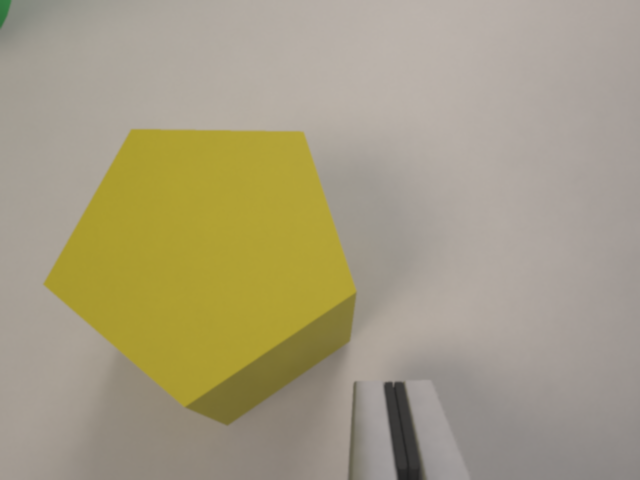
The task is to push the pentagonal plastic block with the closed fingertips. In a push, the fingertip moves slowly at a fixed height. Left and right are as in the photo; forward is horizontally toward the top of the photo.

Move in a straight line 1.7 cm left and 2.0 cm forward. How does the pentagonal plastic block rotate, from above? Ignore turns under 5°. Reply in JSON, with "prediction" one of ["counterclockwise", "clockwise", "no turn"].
{"prediction": "counterclockwise"}
